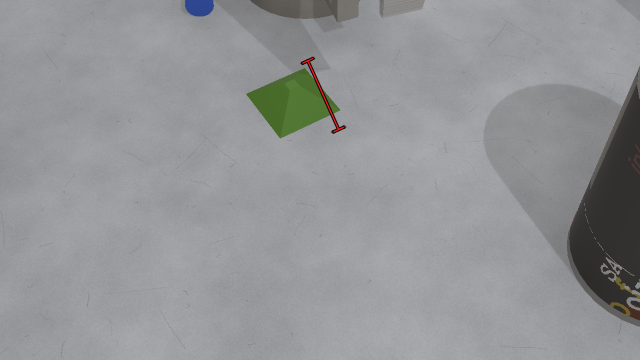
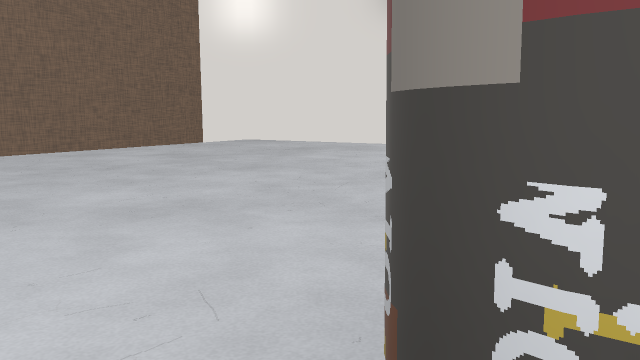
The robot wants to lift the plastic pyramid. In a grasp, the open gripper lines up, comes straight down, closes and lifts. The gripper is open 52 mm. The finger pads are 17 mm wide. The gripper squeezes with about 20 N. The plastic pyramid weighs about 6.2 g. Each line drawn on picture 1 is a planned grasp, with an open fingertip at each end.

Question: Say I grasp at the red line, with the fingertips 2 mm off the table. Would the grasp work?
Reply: No
